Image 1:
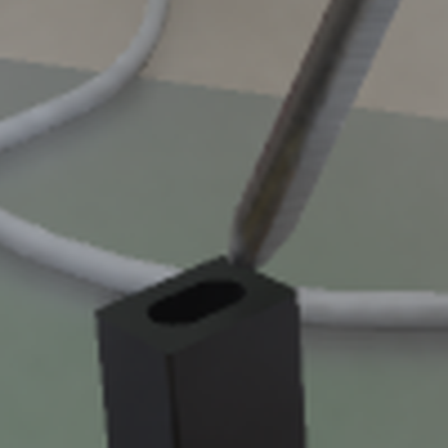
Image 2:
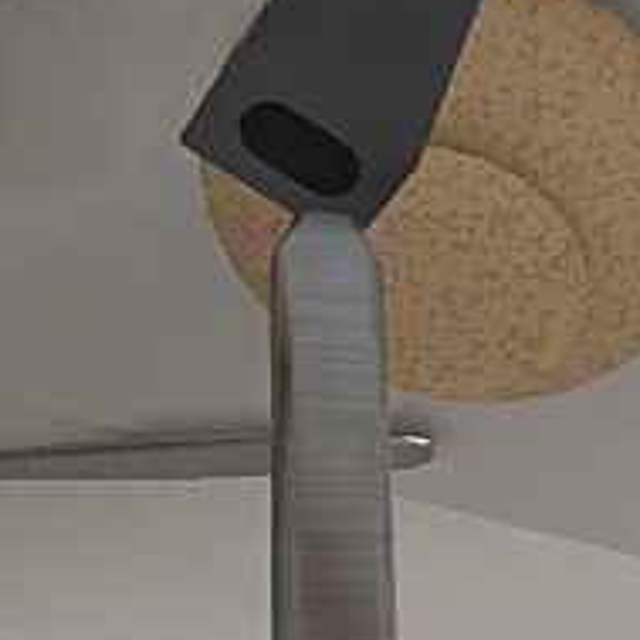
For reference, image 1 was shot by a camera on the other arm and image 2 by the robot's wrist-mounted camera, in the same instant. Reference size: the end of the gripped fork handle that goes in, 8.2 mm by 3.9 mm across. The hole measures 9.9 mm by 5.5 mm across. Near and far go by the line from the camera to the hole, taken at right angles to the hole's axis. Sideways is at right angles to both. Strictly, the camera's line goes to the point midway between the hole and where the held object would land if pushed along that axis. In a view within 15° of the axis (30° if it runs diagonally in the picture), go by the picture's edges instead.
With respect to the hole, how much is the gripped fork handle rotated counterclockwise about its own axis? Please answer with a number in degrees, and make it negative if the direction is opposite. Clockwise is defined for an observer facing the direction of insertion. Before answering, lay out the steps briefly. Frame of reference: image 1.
Across its leading end, its midline runs from (236, 254) to (256, 268)
Matched to the hole, that would run from (238, 254) to (254, 268)
So it's rolled about 17° counterclockwise
Answer: 17
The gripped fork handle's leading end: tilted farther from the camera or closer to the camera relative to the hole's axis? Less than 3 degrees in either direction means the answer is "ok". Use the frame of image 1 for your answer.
Closer
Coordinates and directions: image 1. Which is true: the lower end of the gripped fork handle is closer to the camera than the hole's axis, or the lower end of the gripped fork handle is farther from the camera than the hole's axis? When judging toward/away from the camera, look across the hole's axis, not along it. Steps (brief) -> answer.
Image 1: leading end at (246, 261), hole at (196, 302)
Image 2: leading end at (325, 220), hole at (300, 150)
Let g be the gap along the axis, d the offset away from image 1's camera, and s the offset to the right in image 1
s ≈ 4.7 mm
In image 1 it looks 3.2 mm out along the axis: 0.89 g + 0.47 d - 0.01 s = 3.2
In image 2 it looks 4.0 mm out along the axis: 0.57 g - 0.56 d + 0.6 s = 4.0
Solving: g = 3.1 mm, d = 1.0 mm
Answer: Farther
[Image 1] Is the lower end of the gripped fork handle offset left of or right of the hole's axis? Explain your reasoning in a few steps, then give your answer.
Leading end at (246, 261), hole at (196, 302)
Gap along the axis ≈ 3.1 mm
Pushed straight in, it lands at (248, 292)
Its miss has a component of 52.2 px right
Scale that way ≈ 11.23 px/mm
Offset = 52.2 / 11.23 = 4.6 mm
Answer: Right
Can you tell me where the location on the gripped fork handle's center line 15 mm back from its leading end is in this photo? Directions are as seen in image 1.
(314, 112)
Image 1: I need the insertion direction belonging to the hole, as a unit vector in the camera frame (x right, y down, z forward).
[0.07, 0.95, 0.30]
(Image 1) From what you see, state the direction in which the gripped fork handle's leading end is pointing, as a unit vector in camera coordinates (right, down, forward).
[-0.39, 0.90, 0.20]
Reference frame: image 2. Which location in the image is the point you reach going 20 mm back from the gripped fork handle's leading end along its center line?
(331, 462)
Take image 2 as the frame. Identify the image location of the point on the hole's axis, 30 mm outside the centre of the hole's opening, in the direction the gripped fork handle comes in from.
(173, 402)
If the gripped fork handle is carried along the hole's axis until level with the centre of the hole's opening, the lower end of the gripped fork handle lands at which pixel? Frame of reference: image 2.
(335, 198)
